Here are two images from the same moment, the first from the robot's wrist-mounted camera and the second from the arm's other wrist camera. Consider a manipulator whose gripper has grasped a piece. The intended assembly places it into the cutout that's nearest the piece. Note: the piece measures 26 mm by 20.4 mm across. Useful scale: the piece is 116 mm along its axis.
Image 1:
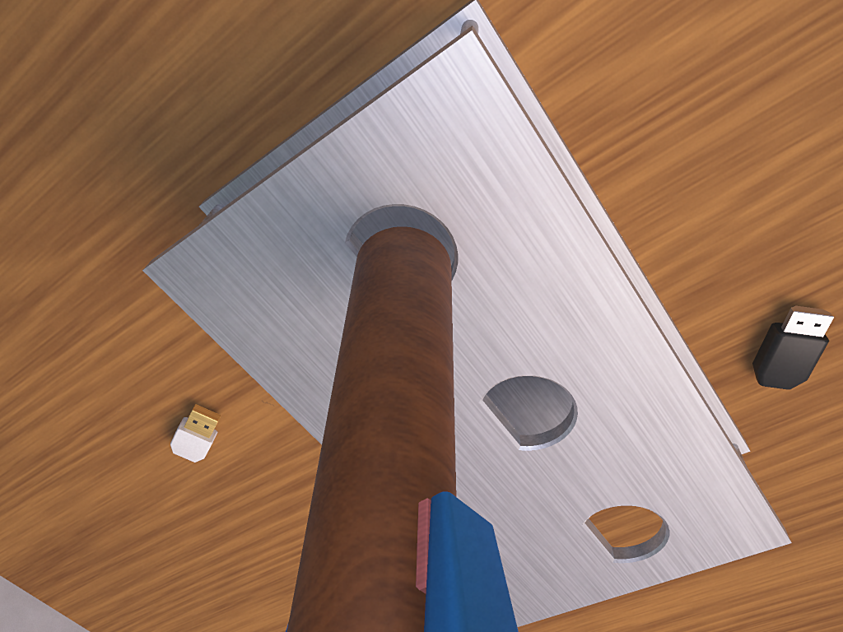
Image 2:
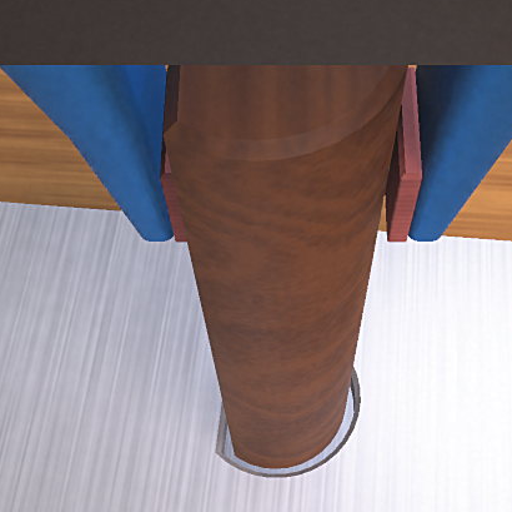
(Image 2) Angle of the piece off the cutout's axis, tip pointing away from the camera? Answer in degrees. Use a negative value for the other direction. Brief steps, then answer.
If it were straight, the piece would be seen about 21° from end-on
It's seen about 16° from end-on
Its tail end leans 21 - 16 = 5° towards the camera, so its tip points away from the camera
So: 5
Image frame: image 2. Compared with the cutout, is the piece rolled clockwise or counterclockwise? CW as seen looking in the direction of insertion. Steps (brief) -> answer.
Across its tip, its midline runs from (227, 399) to (324, 399)
Matched to the cutout, that would run from (228, 395) to (324, 403)
So it's rolled about 5° counterclockwise
So: counterclockwise
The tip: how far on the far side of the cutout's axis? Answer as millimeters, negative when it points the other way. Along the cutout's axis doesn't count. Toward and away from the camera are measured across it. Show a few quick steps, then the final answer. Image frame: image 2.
Image 2: tip at (276, 399), cutout at (277, 394)
Image 1: tip at (403, 265), cutout at (400, 257)
Let g be the gap along the axis, d the offset away from image 2's camera, and s the offset to the right in image 2
s ≈ -0.2 mm
In image 2 it looks -0.9 mm out along the axis: 0.36 g + 0.93 d = -0.9
In image 1 it looks 2.1 mm out along the axis: 0.49 g - 0.48 d - 0.72 s = 2.1
Solving: g = 2.2 mm, d = -1.8 mm
So: -1.8
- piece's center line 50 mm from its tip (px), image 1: (393, 394)
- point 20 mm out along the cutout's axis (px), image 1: (391, 295)
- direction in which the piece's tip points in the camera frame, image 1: [0.02, -0.61, 0.79]
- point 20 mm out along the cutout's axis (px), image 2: (275, 351)
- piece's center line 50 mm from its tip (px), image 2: (271, 302)
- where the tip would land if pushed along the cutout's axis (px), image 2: (276, 403)
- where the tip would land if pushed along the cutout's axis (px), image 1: (404, 261)
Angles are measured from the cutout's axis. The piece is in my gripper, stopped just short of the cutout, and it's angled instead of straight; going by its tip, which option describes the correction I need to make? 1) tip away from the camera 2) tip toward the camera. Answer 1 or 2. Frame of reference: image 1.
1
